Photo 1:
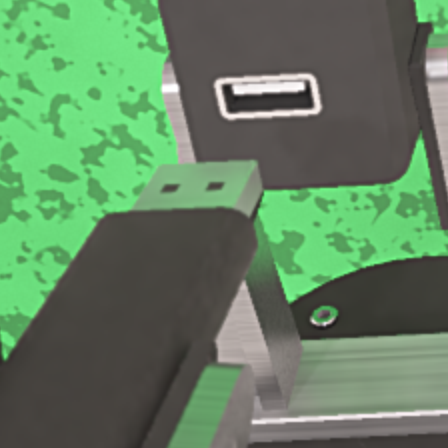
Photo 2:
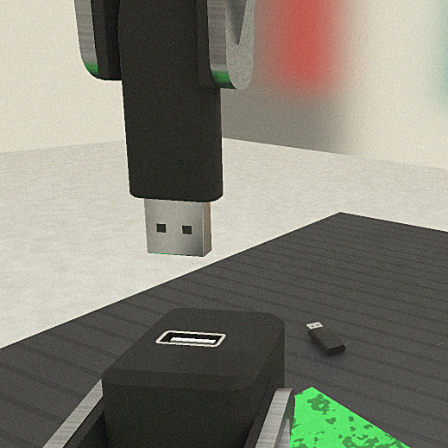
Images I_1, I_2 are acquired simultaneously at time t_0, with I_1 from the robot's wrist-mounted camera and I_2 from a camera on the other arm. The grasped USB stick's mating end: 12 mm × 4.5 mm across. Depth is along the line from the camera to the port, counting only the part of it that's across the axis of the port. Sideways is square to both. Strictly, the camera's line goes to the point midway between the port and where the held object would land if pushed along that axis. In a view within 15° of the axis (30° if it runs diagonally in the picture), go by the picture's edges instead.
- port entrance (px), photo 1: (268, 96)
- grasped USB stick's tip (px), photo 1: (211, 177)
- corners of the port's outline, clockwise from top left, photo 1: (220, 83), (310, 78), (315, 109), (227, 113)
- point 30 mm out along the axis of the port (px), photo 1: (198, 224)
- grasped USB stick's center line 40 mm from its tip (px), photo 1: (79, 412)
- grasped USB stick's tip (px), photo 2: (180, 252)
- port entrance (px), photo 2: (191, 338)
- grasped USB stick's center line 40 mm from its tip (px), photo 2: (170, 54)
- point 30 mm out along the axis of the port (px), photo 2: (185, 206)
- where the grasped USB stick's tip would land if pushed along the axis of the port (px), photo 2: (184, 338)
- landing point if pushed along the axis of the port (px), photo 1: (256, 96)
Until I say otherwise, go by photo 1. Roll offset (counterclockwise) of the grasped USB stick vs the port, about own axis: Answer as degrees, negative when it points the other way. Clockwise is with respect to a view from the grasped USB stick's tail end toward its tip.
-1
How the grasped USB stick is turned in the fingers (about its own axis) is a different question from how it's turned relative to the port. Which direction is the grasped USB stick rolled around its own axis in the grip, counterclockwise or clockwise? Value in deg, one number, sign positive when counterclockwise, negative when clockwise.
9
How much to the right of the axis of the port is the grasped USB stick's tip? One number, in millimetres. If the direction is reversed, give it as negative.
-1.3
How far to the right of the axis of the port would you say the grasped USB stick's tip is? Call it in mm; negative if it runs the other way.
-1.3
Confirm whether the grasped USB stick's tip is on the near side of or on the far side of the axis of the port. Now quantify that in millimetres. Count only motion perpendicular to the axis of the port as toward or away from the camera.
far side, 0.9 mm
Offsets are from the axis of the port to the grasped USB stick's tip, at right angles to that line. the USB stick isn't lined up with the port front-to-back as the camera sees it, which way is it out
back, away from the camera
